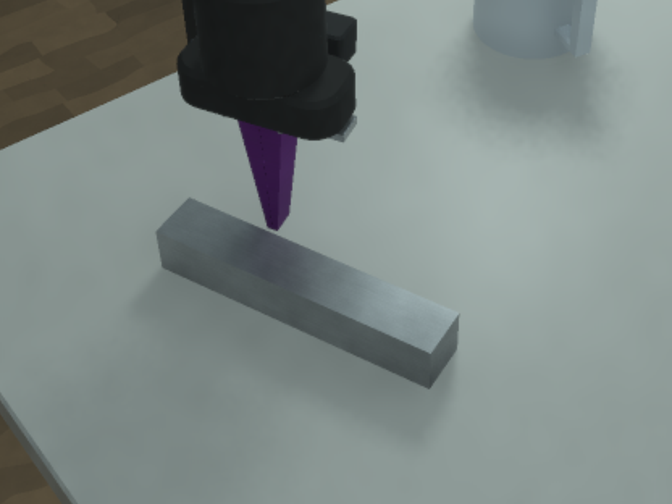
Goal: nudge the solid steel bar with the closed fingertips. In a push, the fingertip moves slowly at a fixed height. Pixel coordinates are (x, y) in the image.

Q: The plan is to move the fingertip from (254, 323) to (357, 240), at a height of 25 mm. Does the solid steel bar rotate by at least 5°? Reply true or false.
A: true
